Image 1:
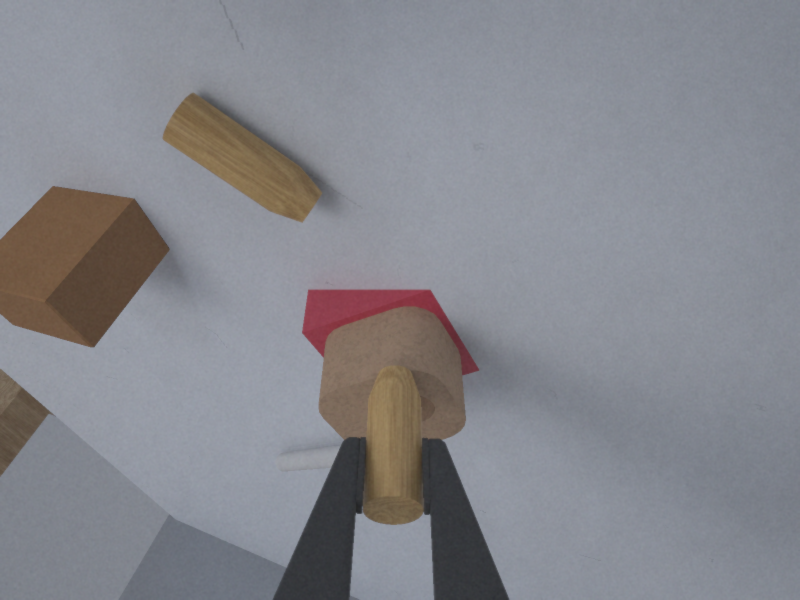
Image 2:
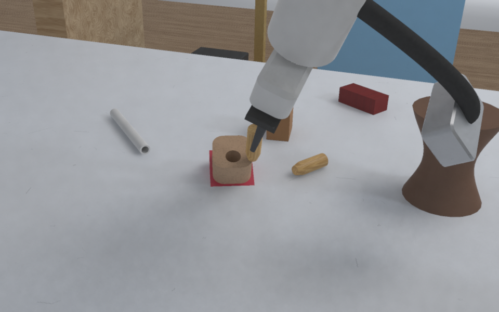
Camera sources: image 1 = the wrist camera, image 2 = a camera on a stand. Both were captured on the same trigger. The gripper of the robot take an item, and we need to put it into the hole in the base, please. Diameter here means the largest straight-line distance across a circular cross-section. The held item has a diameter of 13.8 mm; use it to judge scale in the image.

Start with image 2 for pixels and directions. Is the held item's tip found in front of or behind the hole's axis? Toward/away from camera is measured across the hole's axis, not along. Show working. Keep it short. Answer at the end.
Image 2: leading end at (252, 157), hole at (233, 156)
Image 1: leading end at (395, 376), hole at (410, 409)
Let g be the gap along the axis, d the offset away from image 2's camera, and s the offset to the right in image 2
s ≈ 18.0 mm
In image 2 it looks -0.4 mm out along the axis: 0.63 g + 0.78 d - 0.02 s = -0.4
In image 1 it looks -4.1 mm across the axis (right is positive): -0.96 d - 0.3 s = -4.1
Solving: g = 1.6 mm, d = -1.4 mm
=> in front
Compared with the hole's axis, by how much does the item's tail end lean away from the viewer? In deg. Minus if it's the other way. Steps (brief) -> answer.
Leading end at (252, 157)
30 mm back along its center line: (254, 136)
If it were straight, that would be at (254, 136)
The difference has a component of 0.1 px away from the viewer
At about 0.86 px/mm, that's 0.1 / 0.86 = 0.1 mm
Its tail end leans asin(0.1 / 30) = 0° that way
=> 0
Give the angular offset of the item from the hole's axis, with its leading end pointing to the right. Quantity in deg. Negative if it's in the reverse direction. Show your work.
Leading end at (252, 157)
30 mm back along its center line: (254, 136)
If it were straight, that would be at (254, 136)
The difference has a component of 0.2 px to the right
At about 1.14 px/mm, that's 0.2 / 1.14 = 0.2 mm
Its tail end leans asin(0.2 / 30) = 0° that way
=> 0
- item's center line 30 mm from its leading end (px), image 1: (393, 475)
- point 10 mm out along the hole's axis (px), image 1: (411, 438)
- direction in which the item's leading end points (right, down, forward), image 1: [0.01, -0.70, 0.71]
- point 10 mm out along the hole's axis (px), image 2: (233, 149)
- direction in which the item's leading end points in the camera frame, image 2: [-0.06, 0.63, 0.77]
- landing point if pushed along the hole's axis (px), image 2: (252, 158)
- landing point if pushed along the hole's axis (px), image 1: (395, 371)
